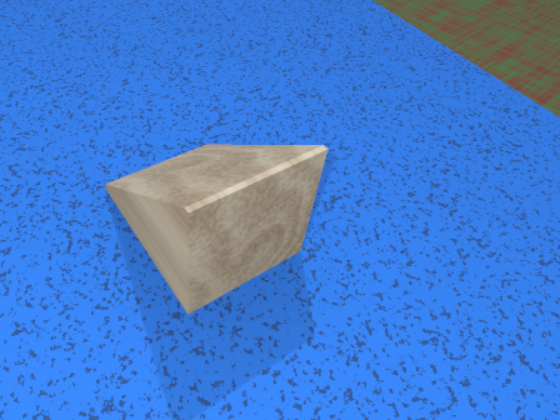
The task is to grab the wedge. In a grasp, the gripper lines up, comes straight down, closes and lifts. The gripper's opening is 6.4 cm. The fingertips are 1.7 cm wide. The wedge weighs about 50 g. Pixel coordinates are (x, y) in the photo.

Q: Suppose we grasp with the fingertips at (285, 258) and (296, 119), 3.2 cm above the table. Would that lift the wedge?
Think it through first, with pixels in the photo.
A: Way in: clear.
The fingers overlap it by 1.8 cm from their tips.
They meet a corner or a slope.
That's too steep for friction to hold.
Answer: No
